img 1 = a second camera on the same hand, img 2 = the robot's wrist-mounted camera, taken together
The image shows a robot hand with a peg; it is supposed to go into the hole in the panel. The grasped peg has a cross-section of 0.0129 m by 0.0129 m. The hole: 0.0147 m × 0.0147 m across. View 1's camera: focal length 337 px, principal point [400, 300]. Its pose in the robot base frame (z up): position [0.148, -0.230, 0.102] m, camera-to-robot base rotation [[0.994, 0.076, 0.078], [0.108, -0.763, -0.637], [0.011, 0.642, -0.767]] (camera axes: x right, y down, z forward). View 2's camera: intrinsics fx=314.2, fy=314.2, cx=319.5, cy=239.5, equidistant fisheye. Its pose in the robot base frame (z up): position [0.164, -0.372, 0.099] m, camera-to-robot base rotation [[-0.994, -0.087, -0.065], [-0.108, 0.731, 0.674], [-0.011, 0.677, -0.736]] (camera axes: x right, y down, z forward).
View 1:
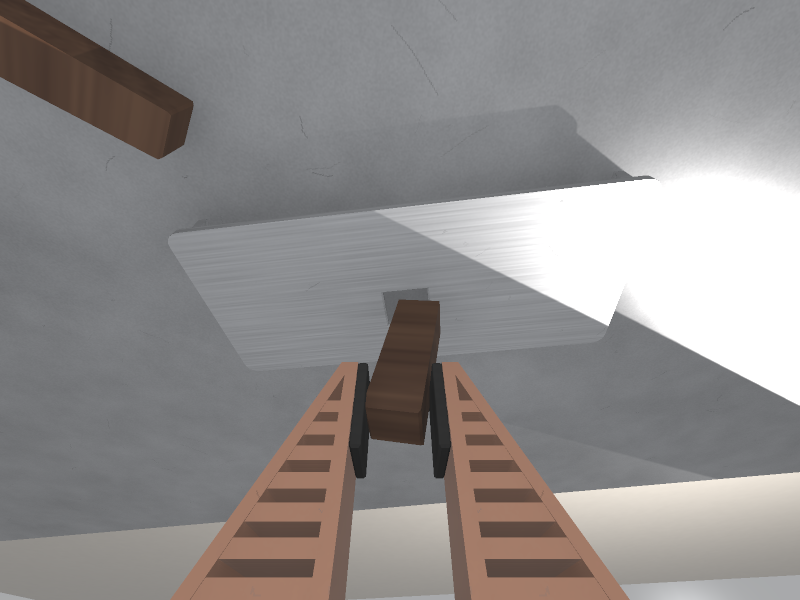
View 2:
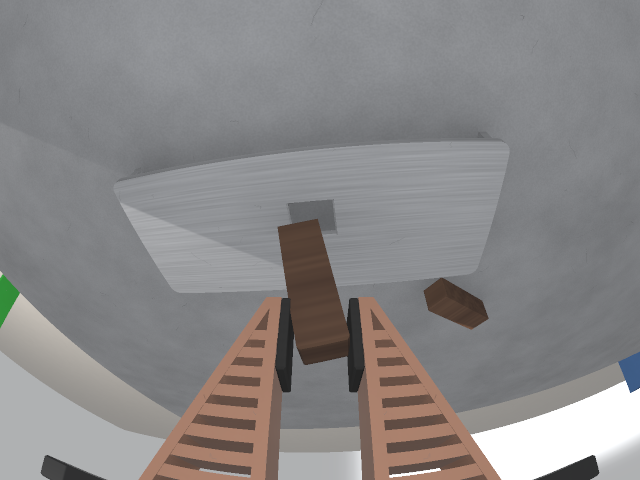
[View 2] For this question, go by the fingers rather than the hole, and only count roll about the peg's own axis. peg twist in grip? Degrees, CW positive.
-5°
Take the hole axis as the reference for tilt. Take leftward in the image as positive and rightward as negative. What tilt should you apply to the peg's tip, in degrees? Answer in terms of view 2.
-12°
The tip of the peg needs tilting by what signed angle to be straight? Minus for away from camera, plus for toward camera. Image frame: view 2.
-4°
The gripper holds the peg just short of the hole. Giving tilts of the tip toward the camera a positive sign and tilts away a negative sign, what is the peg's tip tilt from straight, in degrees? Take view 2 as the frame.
+4°
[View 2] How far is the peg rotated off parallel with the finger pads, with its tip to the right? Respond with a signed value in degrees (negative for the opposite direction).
-11
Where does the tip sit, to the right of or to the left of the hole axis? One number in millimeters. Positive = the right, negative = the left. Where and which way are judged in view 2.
-3.9
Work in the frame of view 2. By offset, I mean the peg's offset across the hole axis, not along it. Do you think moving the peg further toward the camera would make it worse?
No
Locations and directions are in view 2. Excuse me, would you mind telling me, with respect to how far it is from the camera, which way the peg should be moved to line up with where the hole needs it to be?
Nearer the camera
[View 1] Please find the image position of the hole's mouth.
[407, 307]
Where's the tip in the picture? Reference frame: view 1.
[420, 315]
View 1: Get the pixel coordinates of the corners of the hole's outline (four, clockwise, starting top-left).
[382, 293], [427, 289], [430, 321], [388, 325]
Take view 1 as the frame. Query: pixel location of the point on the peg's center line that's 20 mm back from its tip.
[409, 358]
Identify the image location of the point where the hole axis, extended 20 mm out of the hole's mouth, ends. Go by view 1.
[409, 352]
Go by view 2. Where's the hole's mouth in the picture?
[312, 220]
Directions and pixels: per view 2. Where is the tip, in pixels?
[299, 235]
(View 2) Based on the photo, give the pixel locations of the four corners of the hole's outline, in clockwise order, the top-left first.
[287, 204], [332, 200], [336, 234], [295, 237]
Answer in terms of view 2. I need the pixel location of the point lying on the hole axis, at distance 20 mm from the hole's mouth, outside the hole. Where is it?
[310, 263]
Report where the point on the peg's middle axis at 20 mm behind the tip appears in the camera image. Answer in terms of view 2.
[310, 284]
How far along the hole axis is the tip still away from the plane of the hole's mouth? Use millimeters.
5.7 mm
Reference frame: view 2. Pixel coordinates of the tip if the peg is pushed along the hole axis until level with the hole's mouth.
[300, 223]
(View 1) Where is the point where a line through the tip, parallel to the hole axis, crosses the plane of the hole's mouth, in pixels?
[419, 304]
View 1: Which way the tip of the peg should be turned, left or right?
It should be turned to the left.
